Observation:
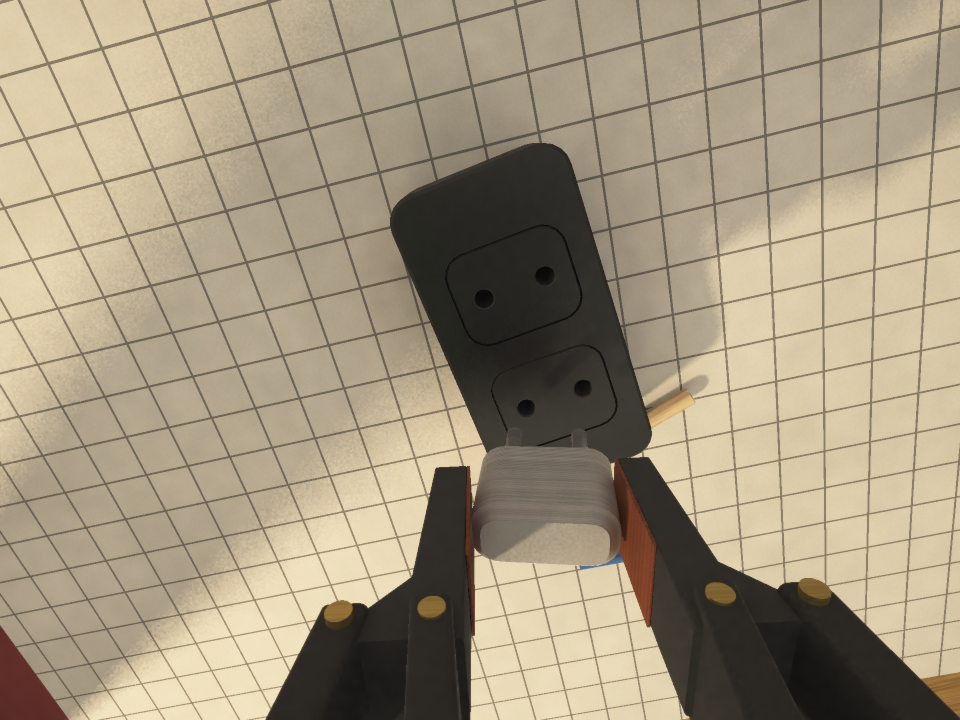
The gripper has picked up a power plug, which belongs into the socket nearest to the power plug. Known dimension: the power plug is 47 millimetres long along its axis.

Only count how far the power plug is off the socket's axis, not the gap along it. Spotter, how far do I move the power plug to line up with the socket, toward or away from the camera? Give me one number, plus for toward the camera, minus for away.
+4 mm
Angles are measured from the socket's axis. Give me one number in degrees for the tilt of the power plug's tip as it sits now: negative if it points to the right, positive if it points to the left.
-8.1°
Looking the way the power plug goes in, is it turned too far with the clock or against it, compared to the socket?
With it
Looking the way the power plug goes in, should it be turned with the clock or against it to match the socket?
Against it
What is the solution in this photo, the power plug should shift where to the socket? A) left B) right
B
